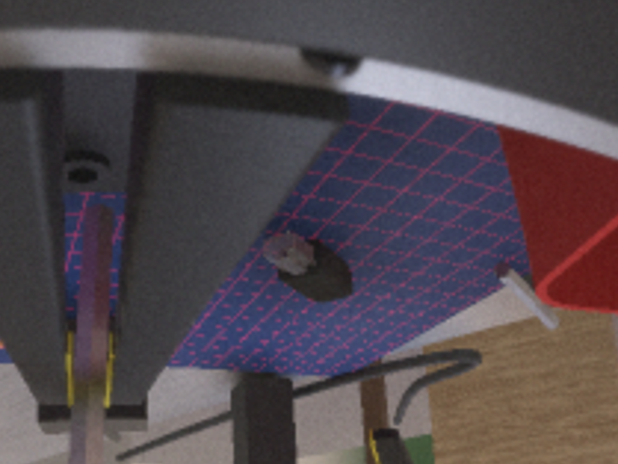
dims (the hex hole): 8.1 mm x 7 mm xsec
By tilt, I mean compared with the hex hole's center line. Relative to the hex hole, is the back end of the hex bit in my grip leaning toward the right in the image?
No
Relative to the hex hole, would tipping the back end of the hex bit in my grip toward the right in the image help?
Yes
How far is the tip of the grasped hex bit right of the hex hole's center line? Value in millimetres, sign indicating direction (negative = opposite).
4
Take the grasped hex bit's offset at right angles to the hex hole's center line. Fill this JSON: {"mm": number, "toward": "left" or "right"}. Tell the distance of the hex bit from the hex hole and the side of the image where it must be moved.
{"mm": 4, "toward": "left"}
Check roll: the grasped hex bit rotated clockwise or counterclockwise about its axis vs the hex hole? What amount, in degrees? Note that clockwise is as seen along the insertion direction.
Unclear from this view: somewhere between 17.0° clockwise and 24.0° counterclockwise. A closer look or another angle would help.
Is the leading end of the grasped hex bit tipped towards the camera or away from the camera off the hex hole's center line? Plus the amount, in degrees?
6.9° away
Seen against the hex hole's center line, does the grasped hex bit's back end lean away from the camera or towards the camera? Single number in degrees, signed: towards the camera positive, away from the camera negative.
6.9
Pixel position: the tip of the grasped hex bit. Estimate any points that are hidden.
(99,211)
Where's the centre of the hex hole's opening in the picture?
(82,175)
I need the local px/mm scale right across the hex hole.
4.2
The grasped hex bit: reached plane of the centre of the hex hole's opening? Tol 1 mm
No
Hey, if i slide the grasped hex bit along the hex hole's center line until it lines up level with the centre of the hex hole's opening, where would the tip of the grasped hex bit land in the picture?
(99,176)
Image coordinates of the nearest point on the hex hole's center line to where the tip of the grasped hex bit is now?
(82,211)
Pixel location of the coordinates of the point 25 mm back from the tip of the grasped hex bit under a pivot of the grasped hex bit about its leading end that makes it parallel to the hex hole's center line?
(100,308)
